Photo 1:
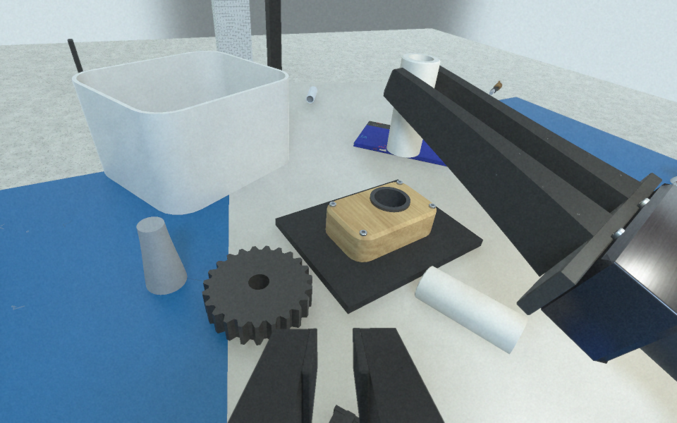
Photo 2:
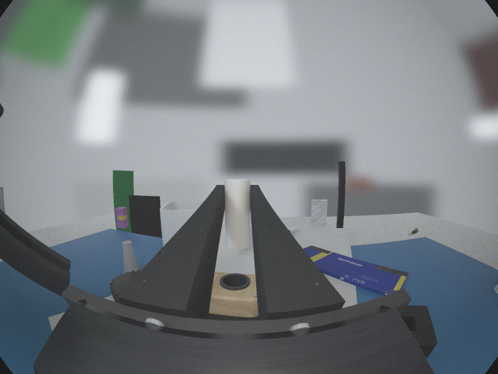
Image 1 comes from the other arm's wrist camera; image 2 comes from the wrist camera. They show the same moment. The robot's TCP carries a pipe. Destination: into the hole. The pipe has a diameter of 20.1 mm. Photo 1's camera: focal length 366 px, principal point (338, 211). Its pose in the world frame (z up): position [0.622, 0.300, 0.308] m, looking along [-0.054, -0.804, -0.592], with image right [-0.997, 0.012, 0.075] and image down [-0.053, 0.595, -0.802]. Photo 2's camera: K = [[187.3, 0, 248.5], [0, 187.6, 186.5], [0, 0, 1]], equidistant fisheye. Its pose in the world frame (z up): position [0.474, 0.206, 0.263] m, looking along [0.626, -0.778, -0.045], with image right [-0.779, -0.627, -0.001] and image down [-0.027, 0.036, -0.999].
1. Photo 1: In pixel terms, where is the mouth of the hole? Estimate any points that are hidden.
(390, 197)

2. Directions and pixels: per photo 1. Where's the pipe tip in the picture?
(403, 149)

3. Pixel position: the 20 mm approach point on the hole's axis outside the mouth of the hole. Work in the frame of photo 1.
(395, 171)

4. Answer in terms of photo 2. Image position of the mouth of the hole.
(234, 280)

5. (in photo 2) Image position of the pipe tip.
(238, 244)

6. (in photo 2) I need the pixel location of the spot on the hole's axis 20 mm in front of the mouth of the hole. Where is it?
(234, 260)

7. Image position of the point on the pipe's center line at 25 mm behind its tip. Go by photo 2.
(237, 215)

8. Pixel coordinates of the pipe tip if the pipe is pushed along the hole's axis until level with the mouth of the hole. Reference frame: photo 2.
(238, 280)

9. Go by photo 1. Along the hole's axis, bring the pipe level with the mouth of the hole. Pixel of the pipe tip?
(393, 196)

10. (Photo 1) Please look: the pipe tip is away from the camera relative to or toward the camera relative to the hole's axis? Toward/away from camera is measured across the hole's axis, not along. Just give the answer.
away

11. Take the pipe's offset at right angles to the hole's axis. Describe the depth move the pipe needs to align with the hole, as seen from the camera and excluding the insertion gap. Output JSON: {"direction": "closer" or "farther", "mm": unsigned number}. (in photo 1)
{"direction": "closer", "mm": 2.8}

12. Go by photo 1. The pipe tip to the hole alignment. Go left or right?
left

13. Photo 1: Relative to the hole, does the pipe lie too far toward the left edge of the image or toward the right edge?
It lies too far toward the right edge.
